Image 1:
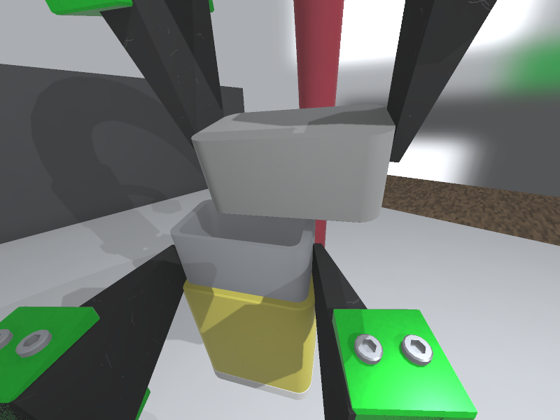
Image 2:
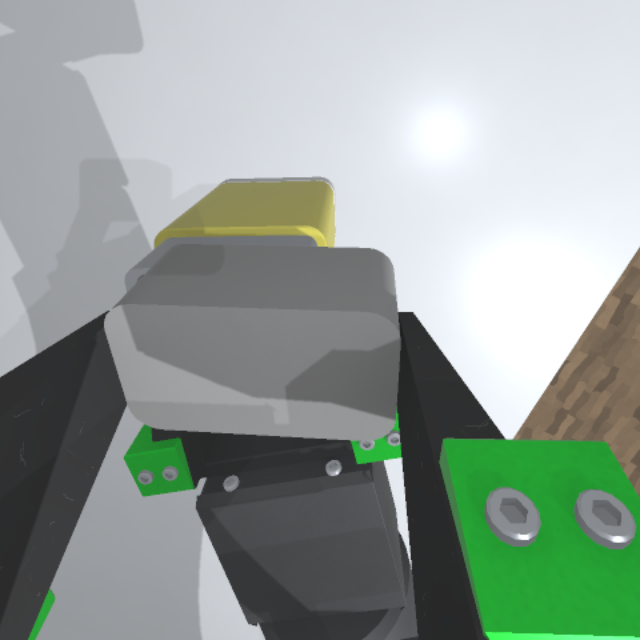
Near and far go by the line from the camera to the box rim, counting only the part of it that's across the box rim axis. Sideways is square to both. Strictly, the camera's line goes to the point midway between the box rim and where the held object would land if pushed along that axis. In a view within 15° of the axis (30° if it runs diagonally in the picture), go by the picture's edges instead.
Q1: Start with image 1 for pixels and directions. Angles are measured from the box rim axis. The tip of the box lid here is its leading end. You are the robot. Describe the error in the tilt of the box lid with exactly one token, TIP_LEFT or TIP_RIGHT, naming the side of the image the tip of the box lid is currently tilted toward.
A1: TIP_RIGHT
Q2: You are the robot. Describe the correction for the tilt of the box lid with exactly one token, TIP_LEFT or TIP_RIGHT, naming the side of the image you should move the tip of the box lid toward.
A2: TIP_LEFT
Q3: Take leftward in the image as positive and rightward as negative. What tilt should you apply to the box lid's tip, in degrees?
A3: 4°
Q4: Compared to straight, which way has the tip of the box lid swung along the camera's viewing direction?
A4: Away from the camera
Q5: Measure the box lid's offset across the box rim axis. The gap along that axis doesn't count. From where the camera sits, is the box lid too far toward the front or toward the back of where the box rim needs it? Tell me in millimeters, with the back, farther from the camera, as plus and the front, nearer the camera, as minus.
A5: +1.8 mm
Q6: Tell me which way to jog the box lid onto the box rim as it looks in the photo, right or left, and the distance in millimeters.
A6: Left, 19.0 millimeters
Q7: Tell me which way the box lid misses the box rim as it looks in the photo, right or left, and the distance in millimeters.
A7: Right, 19.0 millimeters
